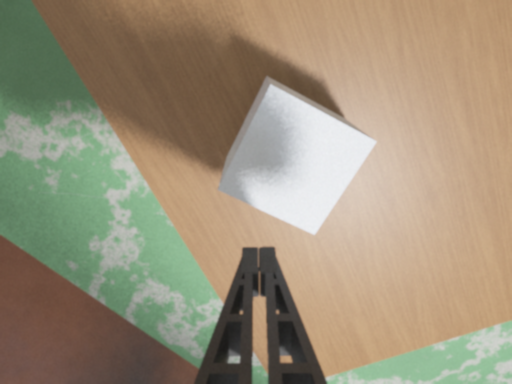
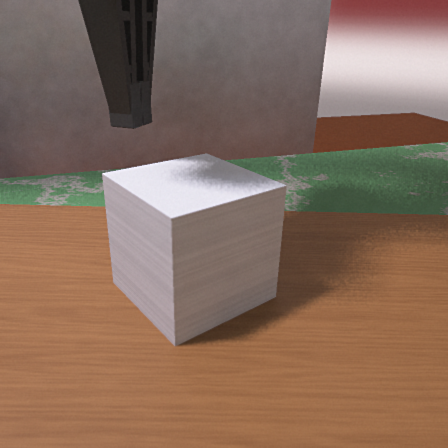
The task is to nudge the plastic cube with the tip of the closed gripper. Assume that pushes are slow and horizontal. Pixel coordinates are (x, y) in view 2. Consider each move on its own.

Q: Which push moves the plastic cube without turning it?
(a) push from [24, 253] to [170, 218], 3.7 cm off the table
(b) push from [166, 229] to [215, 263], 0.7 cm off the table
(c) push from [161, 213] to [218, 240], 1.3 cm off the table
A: (a)

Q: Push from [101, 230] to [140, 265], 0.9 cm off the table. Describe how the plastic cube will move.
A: It slides, and turns counterclockwise by about 20° (seen from above).

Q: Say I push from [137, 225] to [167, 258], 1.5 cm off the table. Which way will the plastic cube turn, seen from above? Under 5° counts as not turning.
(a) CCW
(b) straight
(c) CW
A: a

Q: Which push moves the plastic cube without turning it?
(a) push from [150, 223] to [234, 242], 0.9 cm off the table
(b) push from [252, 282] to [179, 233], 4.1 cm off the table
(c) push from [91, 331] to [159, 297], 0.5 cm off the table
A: (c)

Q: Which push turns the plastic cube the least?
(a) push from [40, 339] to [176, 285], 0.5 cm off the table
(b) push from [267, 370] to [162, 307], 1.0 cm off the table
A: (a)
